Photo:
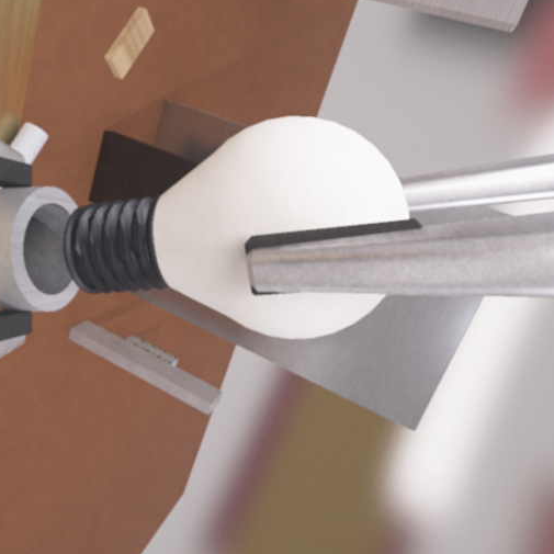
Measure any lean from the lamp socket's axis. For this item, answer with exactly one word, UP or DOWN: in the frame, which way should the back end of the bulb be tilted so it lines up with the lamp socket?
DOWN

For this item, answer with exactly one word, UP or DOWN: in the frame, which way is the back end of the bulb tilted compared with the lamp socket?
UP

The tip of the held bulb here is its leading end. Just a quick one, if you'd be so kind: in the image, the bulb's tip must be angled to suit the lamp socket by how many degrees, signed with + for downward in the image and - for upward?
-5°
